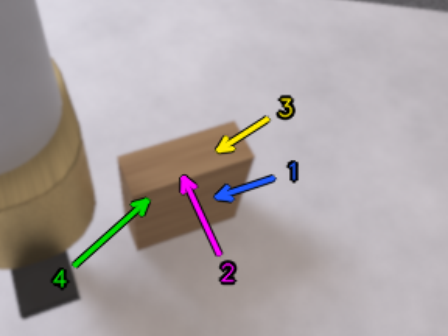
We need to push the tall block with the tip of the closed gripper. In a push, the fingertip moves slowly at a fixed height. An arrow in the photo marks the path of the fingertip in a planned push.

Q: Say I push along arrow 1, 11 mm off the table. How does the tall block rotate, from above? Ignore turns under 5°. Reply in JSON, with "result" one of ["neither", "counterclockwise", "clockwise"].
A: {"result": "neither"}
